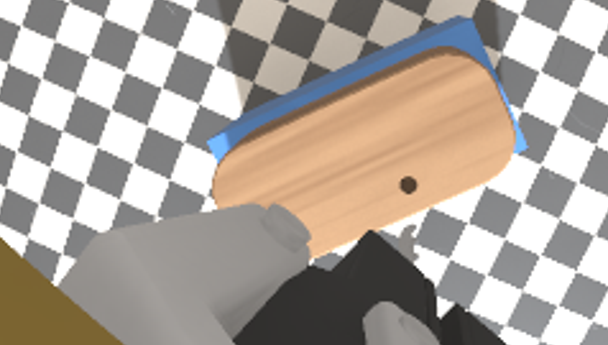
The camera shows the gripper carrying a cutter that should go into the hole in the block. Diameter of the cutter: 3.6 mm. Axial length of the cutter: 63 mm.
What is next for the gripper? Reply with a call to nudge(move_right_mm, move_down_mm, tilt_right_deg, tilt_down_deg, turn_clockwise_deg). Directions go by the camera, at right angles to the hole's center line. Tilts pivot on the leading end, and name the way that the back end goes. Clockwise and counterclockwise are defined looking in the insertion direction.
nudge(0.5, 0.3, 0, 0, 0)
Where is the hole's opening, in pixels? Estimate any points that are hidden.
[408, 185]
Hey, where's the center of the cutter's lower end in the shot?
[408, 230]
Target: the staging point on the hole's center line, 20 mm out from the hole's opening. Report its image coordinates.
[409, 205]
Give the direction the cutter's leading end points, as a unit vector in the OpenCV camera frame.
[0.00, -0.23, 0.97]
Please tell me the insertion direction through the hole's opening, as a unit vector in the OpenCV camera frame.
[0.00, -0.23, 0.97]
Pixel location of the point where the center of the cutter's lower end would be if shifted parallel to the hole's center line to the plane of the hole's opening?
[406, 183]
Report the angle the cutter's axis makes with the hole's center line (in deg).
0
